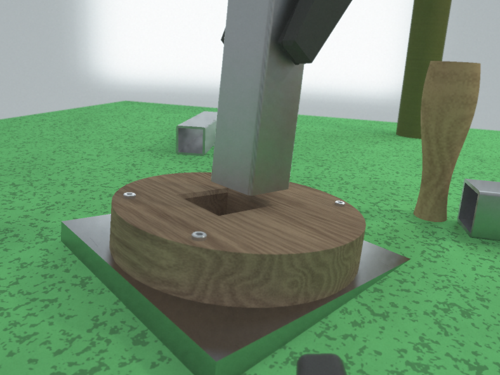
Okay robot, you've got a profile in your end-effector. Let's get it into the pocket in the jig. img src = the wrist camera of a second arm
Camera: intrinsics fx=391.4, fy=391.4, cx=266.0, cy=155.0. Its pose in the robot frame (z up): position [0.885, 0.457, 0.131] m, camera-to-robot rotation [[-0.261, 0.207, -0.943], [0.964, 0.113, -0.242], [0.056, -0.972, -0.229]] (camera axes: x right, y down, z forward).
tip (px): (249, 184)
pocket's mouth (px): (224, 200)
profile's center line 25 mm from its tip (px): (255, 137)
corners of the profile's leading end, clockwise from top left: (209, 180), (249, 175), (290, 188), (250, 196)
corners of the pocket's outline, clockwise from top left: (181, 195), (228, 189), (267, 204), (219, 213)
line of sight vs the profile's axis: 76 deg
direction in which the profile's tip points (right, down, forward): [-0.11, 0.98, 0.17]
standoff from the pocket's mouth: 8 mm
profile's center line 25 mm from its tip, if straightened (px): (255, 137)
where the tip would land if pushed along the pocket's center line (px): (248, 199)

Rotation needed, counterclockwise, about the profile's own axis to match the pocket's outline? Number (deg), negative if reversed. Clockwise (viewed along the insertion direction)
-2

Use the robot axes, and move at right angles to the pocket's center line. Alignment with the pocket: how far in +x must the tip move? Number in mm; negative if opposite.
8

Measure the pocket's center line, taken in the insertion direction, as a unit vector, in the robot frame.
[0.07, -0.04, -1.00]

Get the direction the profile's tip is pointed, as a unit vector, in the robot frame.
[0.07, -0.04, -1.00]

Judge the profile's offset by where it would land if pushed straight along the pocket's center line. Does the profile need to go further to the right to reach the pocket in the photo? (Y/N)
N

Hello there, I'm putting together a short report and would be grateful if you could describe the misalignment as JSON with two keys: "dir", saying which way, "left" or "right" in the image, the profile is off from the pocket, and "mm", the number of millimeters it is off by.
{"dir": "right", "mm": 12}
